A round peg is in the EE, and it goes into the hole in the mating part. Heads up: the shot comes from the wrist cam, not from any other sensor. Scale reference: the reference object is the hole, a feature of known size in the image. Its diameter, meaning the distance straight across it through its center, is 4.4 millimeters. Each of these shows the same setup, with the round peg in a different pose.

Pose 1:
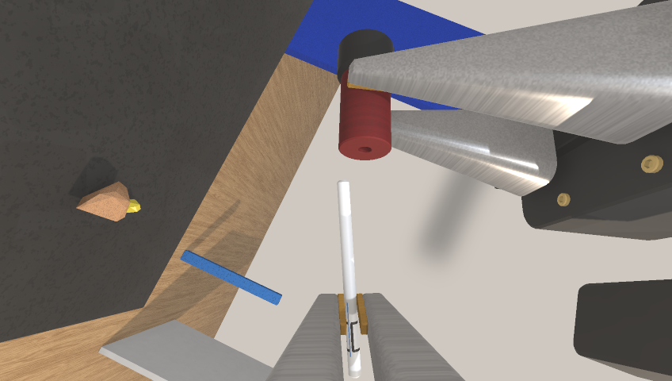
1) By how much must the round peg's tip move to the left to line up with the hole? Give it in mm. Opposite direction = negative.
-7.1

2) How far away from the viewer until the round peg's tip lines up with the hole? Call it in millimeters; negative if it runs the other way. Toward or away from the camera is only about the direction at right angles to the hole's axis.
-6.2
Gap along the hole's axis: 8.5 mm

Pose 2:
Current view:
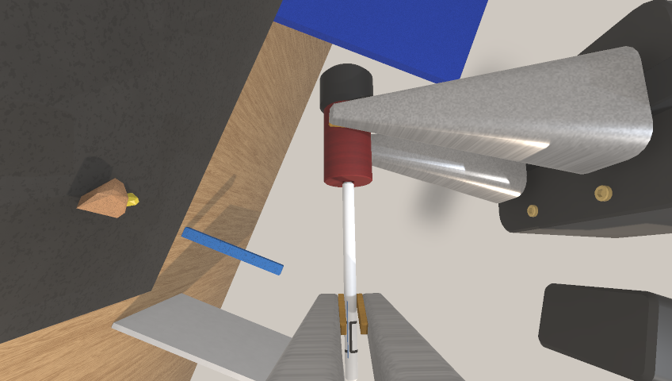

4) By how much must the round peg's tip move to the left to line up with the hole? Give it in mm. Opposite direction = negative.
0.0

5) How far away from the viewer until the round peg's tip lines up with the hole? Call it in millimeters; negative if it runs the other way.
0.0
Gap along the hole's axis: 0.1 mm

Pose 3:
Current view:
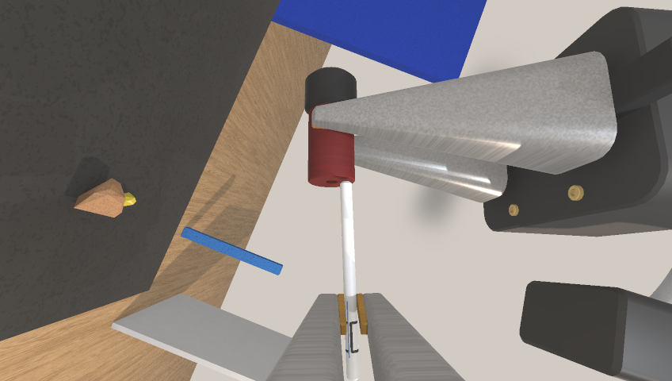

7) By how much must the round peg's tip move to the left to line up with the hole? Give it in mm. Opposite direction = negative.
5.1

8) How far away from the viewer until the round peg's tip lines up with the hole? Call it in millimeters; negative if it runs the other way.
4.9
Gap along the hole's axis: 1.2 mm

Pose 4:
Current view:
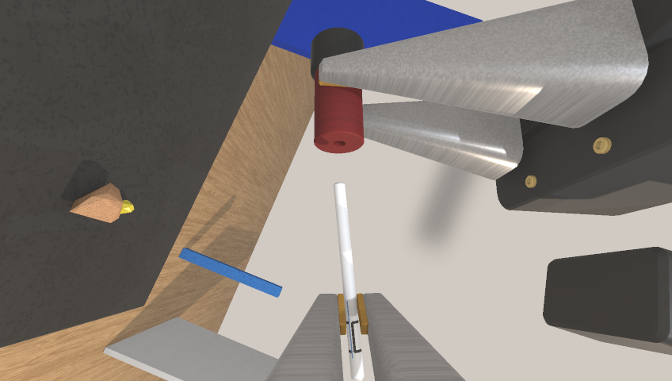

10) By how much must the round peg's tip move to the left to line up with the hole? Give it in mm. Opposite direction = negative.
-0.3

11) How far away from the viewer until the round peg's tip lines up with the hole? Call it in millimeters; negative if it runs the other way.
-7.0
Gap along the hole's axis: 12.0 mm

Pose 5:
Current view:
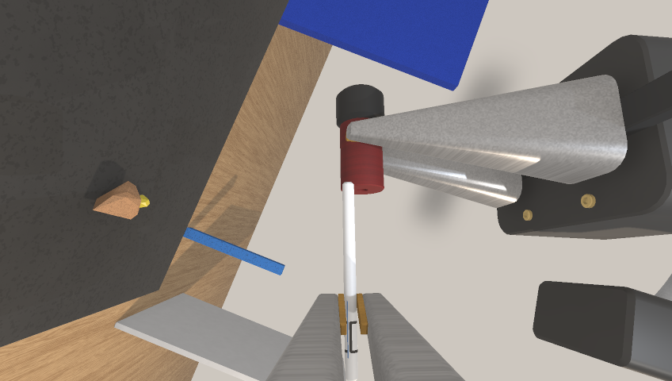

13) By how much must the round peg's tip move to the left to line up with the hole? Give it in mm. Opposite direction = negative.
-5.3

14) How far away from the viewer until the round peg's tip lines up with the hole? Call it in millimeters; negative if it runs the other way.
14.6
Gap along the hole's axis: 0.4 mm

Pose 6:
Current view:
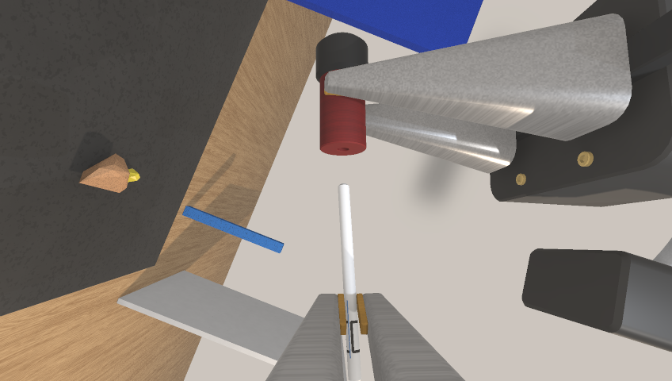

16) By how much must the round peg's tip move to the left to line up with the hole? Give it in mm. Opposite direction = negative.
0.0

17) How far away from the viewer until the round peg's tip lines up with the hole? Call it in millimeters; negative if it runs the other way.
-0.1
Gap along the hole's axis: 13.2 mm

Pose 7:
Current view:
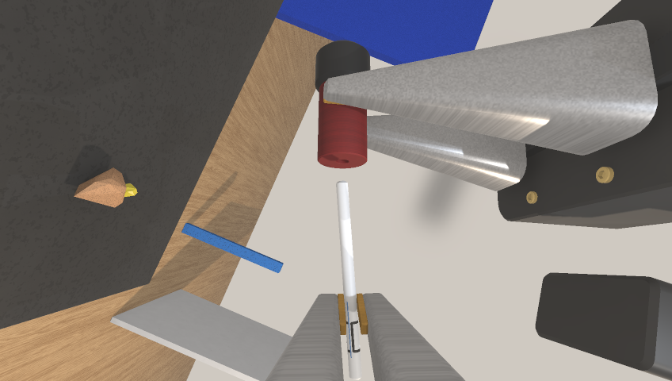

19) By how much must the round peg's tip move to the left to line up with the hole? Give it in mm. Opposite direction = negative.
-0.2

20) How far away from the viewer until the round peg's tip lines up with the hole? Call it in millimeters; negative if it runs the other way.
-1.8
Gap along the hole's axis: 6.7 mm

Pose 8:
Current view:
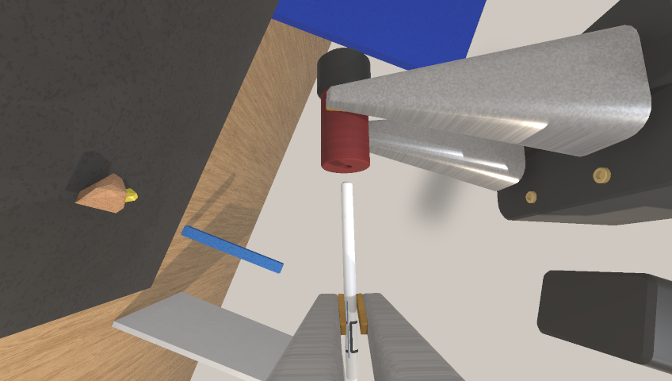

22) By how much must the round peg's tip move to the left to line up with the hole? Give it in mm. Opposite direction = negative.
0.2

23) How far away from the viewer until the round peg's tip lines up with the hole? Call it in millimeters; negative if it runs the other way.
-1.0
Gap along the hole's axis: 5.3 mm
